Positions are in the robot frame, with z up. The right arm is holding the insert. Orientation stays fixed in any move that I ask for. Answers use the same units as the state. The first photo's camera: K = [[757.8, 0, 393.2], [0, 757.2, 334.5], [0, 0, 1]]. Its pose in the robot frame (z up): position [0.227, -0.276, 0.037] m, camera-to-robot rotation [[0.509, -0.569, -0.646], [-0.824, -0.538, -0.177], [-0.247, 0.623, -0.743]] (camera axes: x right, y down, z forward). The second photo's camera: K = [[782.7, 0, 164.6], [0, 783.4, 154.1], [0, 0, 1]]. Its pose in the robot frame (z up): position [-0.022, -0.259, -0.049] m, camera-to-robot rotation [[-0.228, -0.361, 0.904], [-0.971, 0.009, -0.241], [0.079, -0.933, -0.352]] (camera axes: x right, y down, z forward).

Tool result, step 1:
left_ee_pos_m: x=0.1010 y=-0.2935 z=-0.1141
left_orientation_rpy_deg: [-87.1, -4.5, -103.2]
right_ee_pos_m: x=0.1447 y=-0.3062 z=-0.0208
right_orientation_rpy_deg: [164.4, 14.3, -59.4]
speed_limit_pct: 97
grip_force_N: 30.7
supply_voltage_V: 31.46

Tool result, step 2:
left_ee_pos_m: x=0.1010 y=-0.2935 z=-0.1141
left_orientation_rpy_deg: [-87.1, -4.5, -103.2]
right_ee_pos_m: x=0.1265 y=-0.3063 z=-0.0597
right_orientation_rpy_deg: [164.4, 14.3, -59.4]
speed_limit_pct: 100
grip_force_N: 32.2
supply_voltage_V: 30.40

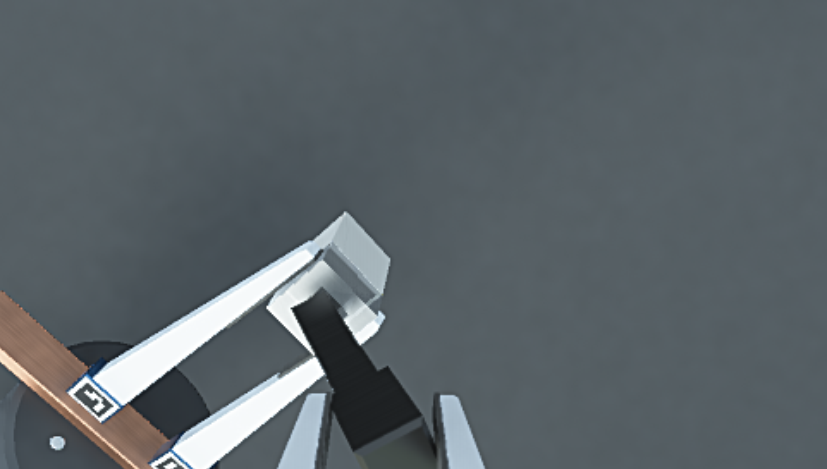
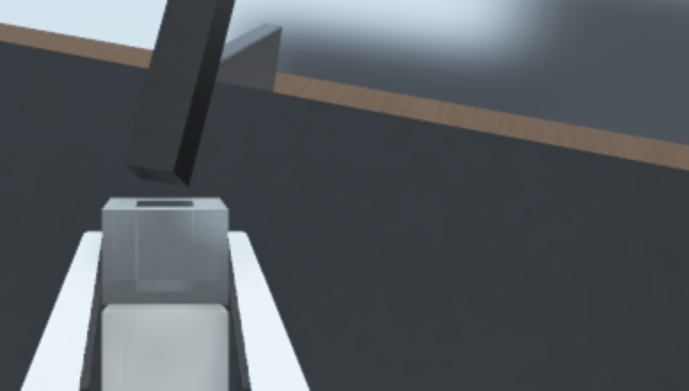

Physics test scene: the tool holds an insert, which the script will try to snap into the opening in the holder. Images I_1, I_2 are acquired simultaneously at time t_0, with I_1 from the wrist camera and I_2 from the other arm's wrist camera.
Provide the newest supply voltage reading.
30.40 V
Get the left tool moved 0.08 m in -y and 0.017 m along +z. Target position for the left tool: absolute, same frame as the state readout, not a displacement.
x=0.1010 y=-0.3735 z=-0.0971
